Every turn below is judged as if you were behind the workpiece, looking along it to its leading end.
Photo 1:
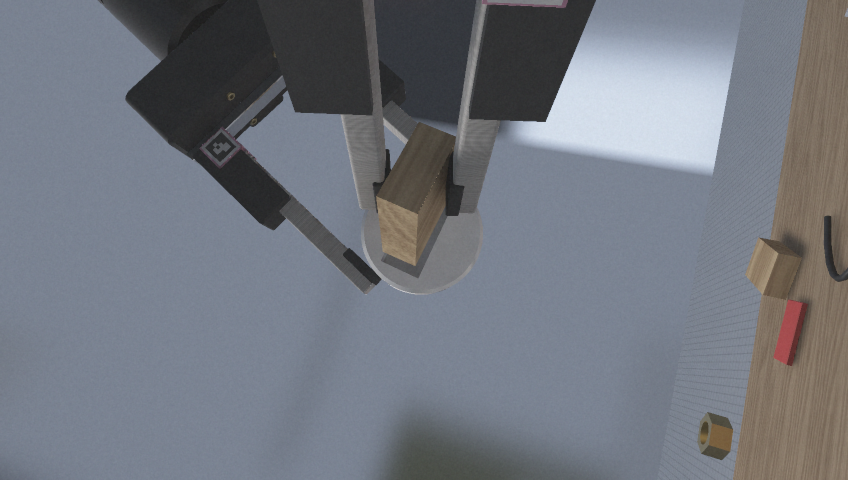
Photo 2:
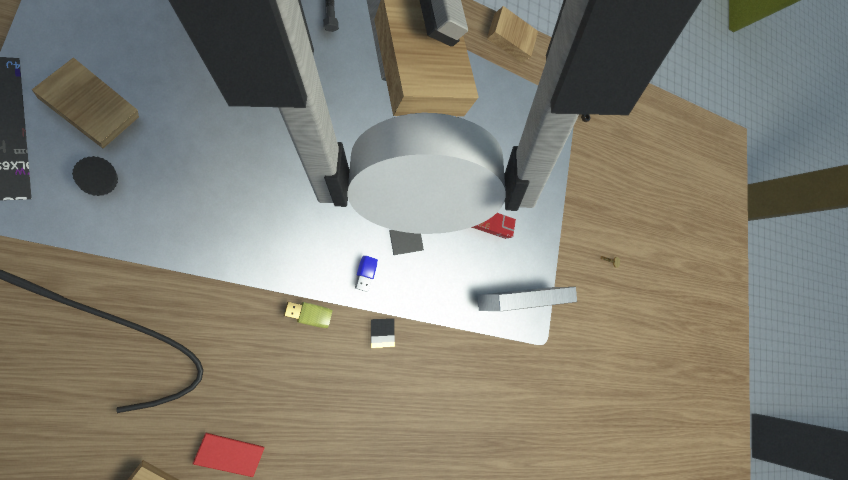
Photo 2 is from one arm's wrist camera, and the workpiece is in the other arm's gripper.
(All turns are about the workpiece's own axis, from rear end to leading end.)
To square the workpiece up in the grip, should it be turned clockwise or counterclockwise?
counterclockwise
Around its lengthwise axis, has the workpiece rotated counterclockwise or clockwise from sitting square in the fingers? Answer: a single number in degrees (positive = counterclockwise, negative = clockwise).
-23
